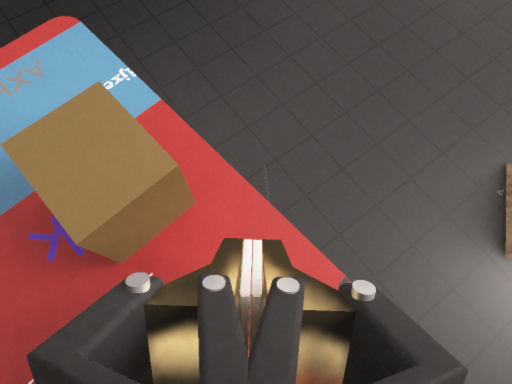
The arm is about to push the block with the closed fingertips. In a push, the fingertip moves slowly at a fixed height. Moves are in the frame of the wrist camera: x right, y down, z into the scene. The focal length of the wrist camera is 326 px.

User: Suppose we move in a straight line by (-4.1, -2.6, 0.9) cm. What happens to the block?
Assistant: It slides along with almost no turn.
